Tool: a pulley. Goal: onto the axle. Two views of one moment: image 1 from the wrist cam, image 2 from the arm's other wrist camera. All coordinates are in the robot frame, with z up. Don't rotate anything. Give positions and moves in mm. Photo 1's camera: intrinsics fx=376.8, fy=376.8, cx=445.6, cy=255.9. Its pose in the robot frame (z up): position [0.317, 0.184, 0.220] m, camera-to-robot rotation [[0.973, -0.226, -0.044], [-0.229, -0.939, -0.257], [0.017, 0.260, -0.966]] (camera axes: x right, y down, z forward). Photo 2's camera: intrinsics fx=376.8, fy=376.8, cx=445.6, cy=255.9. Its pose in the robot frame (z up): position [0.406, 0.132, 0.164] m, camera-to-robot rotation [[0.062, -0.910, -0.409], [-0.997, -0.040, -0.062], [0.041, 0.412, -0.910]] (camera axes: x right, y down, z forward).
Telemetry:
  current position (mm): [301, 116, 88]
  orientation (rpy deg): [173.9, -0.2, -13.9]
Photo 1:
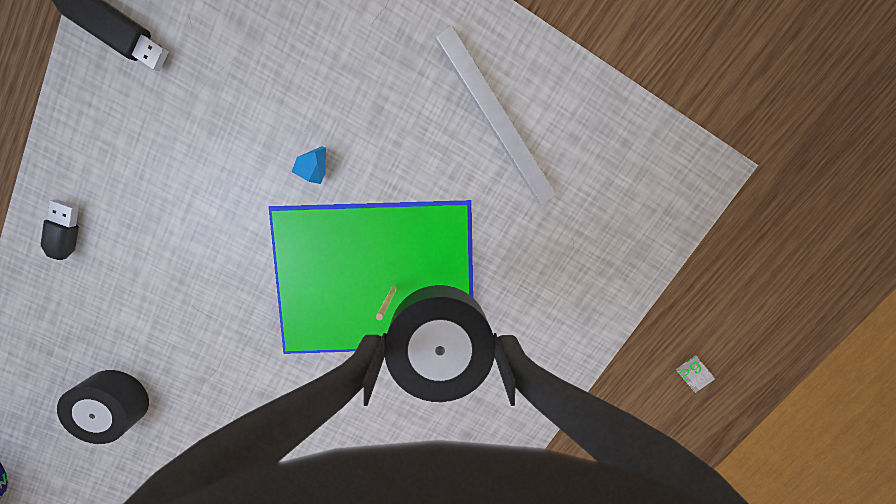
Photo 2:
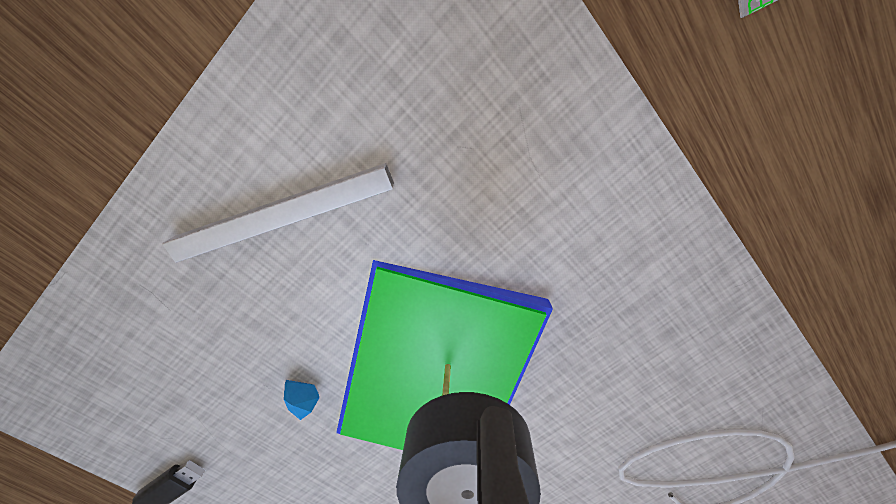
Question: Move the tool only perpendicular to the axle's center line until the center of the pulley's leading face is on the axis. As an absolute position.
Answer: [275, 125, 88]
